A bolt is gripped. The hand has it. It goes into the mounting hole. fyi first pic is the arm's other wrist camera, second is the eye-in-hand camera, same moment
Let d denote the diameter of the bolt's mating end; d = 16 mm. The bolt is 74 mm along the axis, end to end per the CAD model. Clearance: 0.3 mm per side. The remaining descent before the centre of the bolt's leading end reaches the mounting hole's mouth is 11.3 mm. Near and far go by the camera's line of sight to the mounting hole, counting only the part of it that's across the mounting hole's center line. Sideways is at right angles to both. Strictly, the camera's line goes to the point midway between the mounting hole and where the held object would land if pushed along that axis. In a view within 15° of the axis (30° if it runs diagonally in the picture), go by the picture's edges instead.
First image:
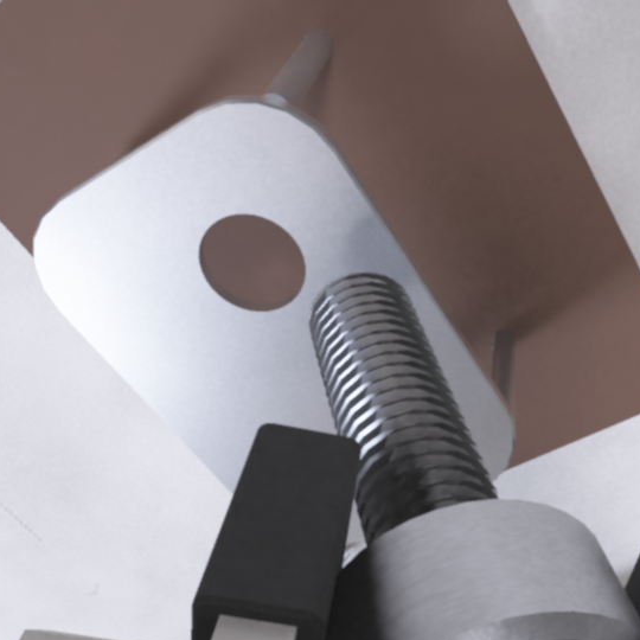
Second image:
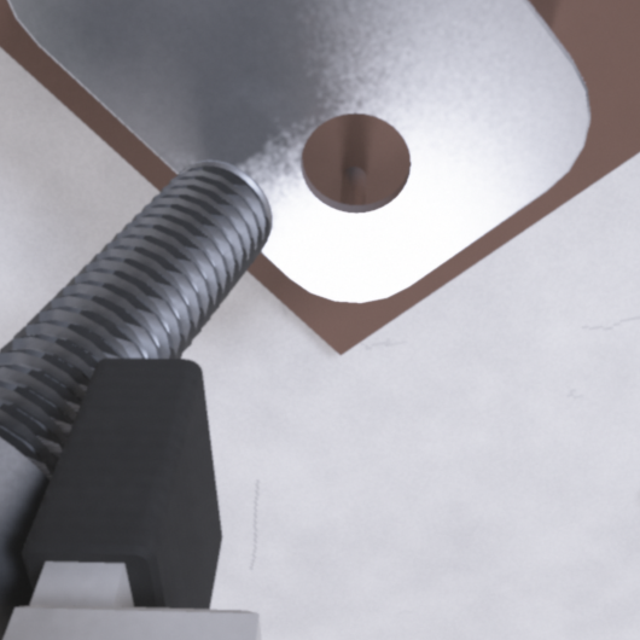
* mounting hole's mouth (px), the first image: (252, 264)
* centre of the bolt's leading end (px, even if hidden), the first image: (361, 316)
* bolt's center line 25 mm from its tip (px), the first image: (395, 415)
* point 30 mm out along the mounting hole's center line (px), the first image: (199, 367)
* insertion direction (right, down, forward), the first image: [0.02, -0.61, 0.79]
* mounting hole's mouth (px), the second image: (356, 165)
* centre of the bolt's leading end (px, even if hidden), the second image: (224, 208)
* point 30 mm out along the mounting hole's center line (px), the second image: (351, 274)
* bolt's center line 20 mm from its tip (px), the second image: (156, 285)
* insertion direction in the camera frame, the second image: [0.04, -0.59, 0.80]
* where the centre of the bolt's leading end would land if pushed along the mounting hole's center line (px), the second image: (234, 171)
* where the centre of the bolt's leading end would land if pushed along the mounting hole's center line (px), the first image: (370, 281)

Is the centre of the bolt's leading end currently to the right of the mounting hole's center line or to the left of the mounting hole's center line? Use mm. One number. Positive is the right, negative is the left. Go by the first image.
18

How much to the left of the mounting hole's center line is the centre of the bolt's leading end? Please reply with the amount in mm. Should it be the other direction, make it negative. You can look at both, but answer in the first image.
-18

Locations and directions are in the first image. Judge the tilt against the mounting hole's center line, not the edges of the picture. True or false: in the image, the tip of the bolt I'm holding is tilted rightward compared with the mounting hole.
False

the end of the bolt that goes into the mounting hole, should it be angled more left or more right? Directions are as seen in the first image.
right

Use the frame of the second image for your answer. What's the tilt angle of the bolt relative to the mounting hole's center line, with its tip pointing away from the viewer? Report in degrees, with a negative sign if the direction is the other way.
-5

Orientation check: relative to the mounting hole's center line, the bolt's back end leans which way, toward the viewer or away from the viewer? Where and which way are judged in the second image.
away
